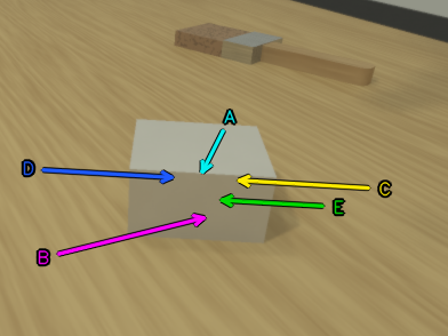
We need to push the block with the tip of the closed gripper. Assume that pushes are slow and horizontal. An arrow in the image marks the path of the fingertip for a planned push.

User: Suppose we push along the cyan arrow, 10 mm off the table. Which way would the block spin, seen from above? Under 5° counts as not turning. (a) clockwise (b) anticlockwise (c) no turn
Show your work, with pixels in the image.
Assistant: The push goes from (223, 130) to (202, 171).
In the image, it goes mostly down.
The center of mass is at (196, 177). Projected to the push's height, it's at (195, 185).
The push's line passes through the center of mass.
Pushing down, through the center of mass, slides it with almost no turn.
Answer: c
